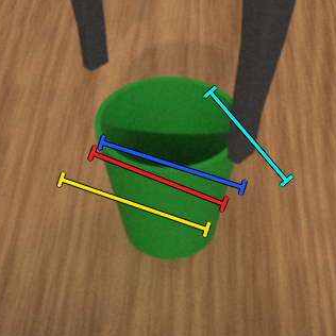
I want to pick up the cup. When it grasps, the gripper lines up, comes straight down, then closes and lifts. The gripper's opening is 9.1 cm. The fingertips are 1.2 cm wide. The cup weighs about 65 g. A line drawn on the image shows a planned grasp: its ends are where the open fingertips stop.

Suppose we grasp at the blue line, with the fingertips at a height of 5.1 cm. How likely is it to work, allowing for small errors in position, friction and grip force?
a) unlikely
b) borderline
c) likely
c
